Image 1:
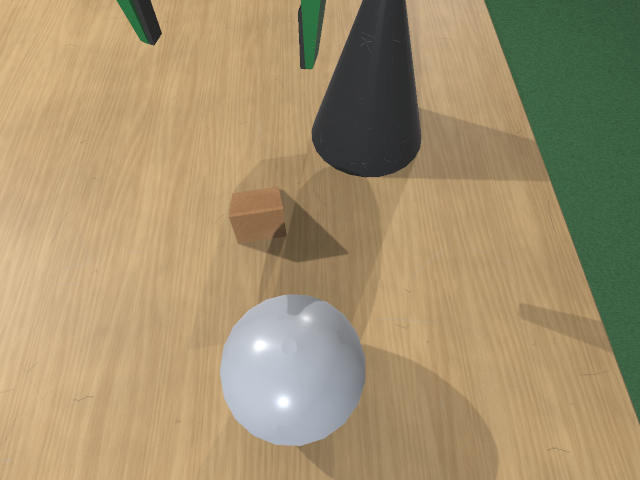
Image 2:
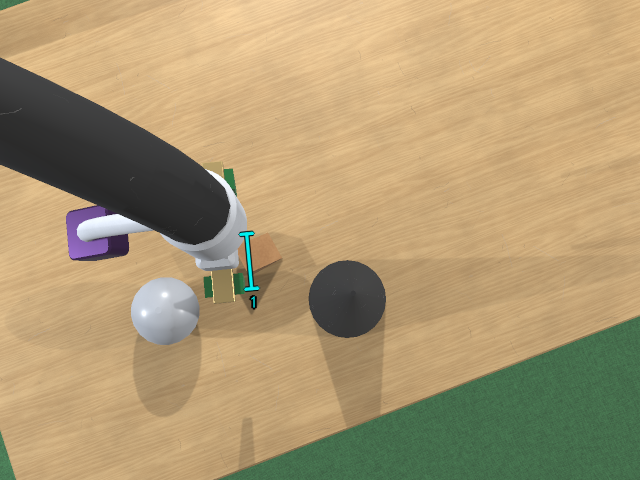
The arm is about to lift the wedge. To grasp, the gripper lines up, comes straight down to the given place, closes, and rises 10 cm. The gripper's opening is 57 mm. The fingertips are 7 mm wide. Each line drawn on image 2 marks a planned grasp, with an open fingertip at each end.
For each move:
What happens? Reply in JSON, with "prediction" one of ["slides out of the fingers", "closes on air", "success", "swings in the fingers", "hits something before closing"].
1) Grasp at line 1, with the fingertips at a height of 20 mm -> {"prediction": "success"}
